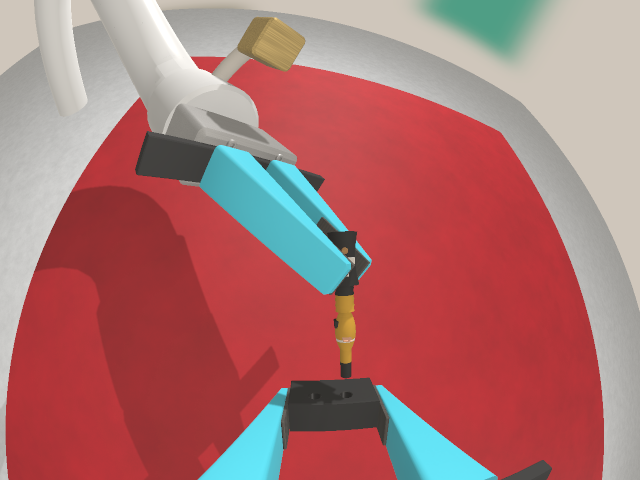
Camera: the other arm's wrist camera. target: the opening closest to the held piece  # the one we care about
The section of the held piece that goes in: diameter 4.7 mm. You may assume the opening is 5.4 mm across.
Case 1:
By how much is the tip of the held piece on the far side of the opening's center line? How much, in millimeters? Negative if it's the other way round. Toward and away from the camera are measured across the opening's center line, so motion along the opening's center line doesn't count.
-3
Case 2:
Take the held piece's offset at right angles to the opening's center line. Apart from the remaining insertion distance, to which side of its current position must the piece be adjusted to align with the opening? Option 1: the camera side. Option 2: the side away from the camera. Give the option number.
2
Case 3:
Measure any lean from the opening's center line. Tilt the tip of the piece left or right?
Left
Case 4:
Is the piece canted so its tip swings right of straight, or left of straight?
Right
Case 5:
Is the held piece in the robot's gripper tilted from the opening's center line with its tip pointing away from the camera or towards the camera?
towards
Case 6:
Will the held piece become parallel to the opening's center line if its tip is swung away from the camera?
yes
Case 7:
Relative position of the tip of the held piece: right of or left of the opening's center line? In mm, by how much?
0 mm
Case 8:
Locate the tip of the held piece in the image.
(346,375)
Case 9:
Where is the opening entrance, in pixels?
(346,394)
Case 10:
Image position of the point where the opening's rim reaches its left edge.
(340,394)
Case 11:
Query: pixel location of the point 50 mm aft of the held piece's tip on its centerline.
(343,258)
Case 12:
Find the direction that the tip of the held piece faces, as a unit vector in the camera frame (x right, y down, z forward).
[0.04, 1.00, -0.03]
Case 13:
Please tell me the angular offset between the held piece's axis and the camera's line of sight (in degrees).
63 degrees
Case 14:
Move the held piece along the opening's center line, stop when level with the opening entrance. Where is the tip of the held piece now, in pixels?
(345,397)
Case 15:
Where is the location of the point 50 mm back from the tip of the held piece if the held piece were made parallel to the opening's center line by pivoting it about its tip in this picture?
(346,258)
